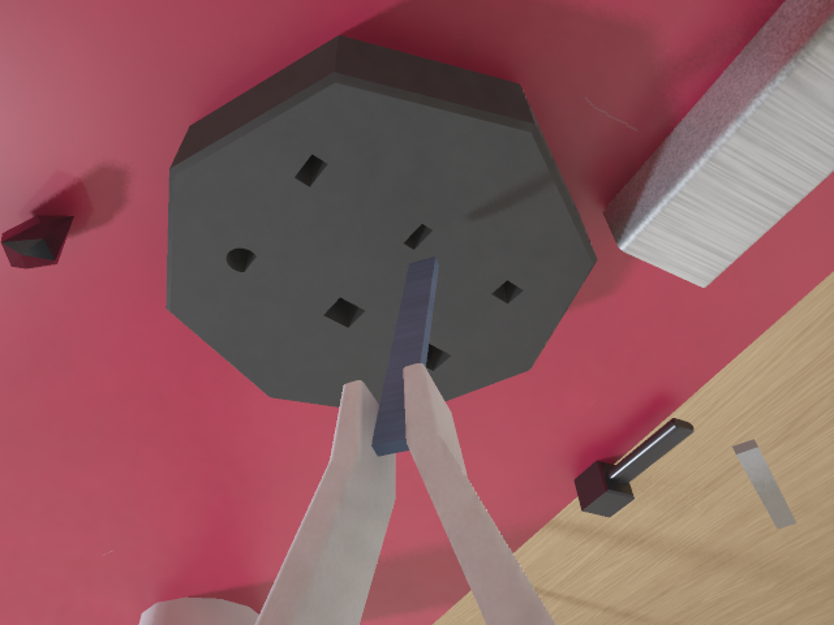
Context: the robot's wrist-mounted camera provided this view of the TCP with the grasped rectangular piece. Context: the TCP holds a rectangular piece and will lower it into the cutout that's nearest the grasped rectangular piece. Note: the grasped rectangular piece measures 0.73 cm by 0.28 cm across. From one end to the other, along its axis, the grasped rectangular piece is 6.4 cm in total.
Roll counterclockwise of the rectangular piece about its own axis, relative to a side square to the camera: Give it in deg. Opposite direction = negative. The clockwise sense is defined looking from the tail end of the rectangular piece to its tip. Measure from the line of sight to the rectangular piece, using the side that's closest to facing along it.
28.7
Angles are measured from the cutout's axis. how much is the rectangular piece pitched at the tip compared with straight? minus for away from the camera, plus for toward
-9.5°
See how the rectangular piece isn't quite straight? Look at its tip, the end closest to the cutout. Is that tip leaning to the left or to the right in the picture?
Right
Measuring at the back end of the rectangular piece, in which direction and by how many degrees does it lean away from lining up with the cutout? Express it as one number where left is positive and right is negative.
+7.2°
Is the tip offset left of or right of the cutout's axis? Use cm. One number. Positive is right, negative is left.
0.11
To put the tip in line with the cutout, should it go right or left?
Left
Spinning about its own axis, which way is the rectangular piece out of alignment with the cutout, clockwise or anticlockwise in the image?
It's out clockwise.
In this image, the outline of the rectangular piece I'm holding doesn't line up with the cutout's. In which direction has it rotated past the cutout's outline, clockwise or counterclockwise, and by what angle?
Clockwise, 30.5°.
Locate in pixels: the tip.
(424, 264)
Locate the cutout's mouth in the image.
(417, 236)
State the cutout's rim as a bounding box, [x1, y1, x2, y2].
[403, 223, 432, 249]
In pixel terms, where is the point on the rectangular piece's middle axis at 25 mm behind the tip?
(414, 319)
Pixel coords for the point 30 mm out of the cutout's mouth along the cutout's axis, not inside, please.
(423, 312)
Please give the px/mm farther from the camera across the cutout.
2.9
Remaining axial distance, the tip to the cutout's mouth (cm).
1.18 cm
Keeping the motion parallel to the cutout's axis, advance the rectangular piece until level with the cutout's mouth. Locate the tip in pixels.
(422, 236)
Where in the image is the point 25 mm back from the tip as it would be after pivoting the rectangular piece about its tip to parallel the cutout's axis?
(429, 332)
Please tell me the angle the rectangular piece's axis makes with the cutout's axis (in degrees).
11.9
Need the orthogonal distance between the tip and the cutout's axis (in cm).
0.11
